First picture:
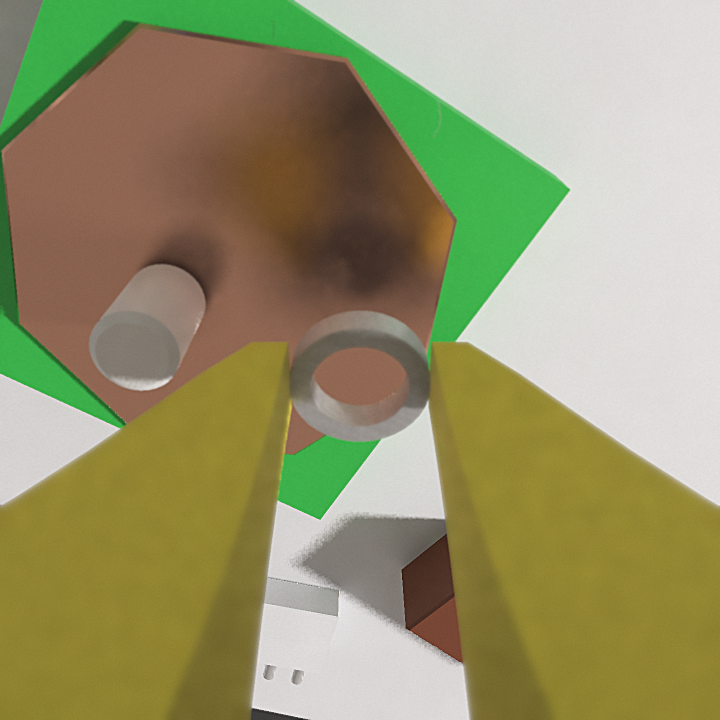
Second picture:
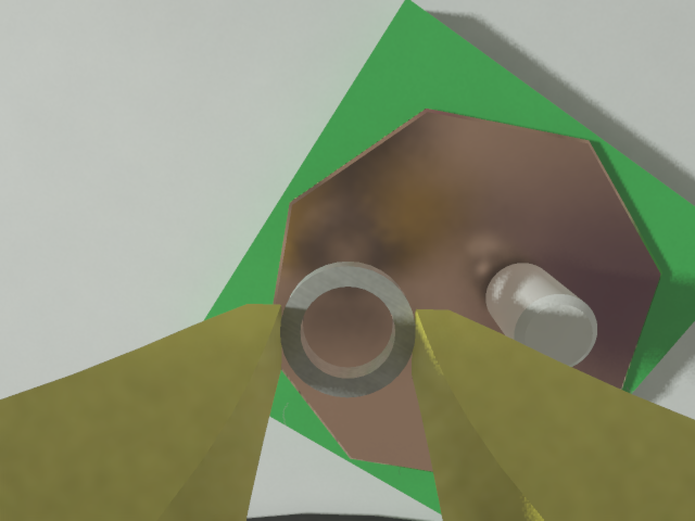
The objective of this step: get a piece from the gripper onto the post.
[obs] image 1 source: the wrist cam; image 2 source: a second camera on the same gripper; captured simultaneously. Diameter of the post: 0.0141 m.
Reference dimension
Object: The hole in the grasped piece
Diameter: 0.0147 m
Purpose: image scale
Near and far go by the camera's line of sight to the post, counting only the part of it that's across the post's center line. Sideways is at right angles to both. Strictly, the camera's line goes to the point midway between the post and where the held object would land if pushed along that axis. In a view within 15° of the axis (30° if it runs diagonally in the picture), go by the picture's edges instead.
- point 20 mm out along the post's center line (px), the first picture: [86, 429]

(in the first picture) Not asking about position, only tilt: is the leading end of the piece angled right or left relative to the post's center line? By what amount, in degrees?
left, 2.2°

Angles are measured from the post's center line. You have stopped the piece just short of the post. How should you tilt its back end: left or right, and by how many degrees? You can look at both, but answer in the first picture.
Left, 2.2°
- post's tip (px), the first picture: [132, 356]
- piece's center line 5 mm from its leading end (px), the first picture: [360, 387]
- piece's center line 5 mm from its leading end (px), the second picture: [347, 332]
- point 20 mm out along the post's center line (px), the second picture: [614, 395]
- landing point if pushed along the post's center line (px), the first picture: [359, 364]
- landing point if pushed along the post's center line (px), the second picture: [347, 321]

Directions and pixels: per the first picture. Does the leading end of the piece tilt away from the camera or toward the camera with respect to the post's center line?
toward

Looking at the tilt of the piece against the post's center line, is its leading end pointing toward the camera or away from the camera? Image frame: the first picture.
toward
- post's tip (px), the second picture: [558, 336]
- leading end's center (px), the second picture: [347, 324]
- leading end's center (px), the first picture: [359, 368]
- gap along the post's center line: 0.1 cm

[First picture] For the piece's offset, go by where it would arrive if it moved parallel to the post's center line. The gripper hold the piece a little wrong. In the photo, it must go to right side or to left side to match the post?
Left side

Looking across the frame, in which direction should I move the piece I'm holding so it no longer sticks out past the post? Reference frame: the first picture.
To the left.

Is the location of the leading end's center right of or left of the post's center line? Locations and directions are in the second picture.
left

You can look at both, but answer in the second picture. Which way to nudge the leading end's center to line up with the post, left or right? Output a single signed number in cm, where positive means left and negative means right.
-3.0
